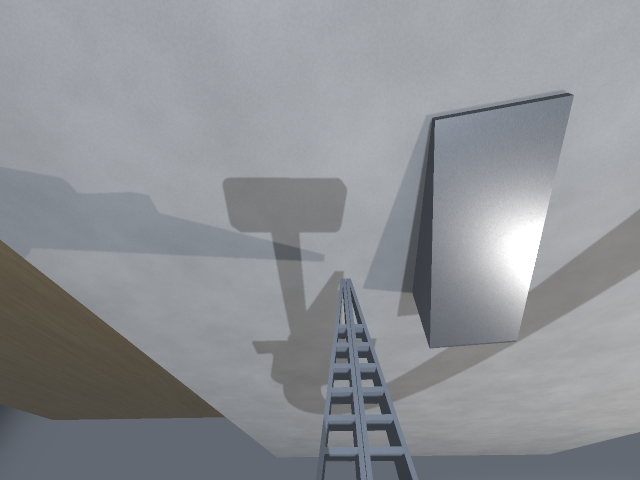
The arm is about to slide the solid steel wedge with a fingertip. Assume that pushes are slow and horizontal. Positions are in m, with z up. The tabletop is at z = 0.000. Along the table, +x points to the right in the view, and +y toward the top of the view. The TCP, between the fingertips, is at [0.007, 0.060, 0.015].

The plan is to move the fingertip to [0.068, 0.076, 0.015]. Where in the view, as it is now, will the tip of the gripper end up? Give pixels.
[463, 262]

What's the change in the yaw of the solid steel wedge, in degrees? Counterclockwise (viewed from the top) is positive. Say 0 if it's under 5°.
-9
